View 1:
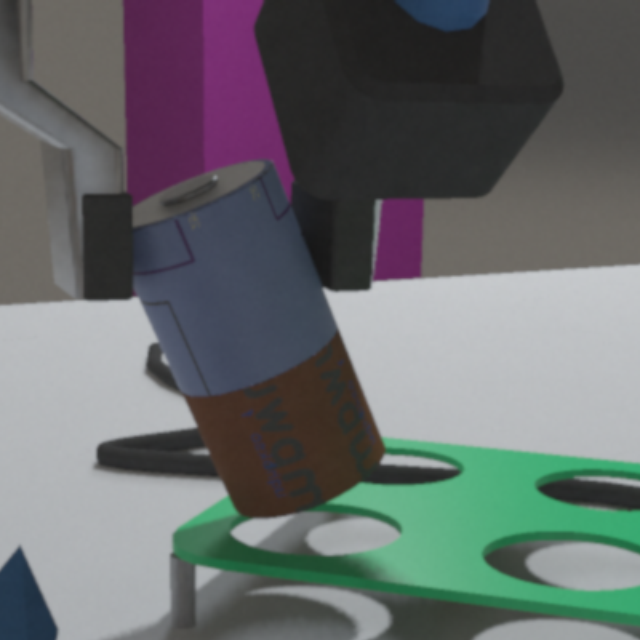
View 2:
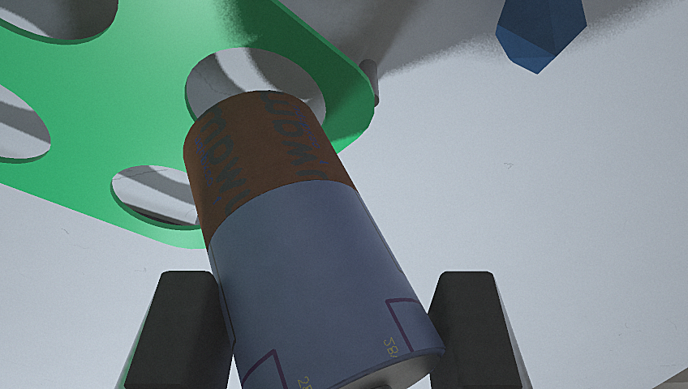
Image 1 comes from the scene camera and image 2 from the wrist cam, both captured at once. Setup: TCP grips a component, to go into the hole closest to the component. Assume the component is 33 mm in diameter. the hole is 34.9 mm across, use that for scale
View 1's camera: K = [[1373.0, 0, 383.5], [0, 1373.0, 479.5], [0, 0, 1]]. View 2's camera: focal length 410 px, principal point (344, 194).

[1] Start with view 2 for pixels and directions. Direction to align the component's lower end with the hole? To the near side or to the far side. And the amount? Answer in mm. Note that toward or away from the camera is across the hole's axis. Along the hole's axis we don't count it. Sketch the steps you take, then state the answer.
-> View 2: tip at (254, 146), hole at (256, 109)
View 1: tip at (309, 476), hole at (316, 527)
Let g be the gap along the axis, d the offset away from view 2's camera, and s the offset to the right in view 2
s ≈ 1.3 mm
In view 2 it looks 8.7 mm out along the axis: 0.67 g + 0.75 d - 0.01 s = 8.7
In view 1 it looks 10.3 mm out along the axis: 0.95 g + 0.3 d - 0.03 s = 10.3
Solving: g = 10.0 mm, d = 2.6 mm
So: near side, 2.6 mm
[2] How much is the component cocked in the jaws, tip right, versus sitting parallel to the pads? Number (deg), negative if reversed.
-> -23
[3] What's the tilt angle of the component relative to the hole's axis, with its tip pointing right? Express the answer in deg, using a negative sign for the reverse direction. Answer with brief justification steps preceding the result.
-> Tip at (254, 146)
50 mm back along its center line: (331, 337)
If it were straight, that would be at (212, 359)
The difference has a component of 111.9 px right
At about 5.84 px/mm, that's 111.9 / 5.84 = 19.2 mm
Its tail end leans asin(19.2 / 50) = 23° that way, so its tip points left
So: -23
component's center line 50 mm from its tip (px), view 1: (213, 248)
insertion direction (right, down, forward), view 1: [-0.03, 0.96, 0.27]
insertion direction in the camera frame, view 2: [0.01, -0.79, 0.62]
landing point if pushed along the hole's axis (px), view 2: (259, 118)
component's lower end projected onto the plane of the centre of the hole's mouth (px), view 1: (308, 523)
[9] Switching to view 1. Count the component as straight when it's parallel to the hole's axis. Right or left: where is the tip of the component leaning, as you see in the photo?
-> right
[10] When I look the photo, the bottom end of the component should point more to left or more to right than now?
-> left
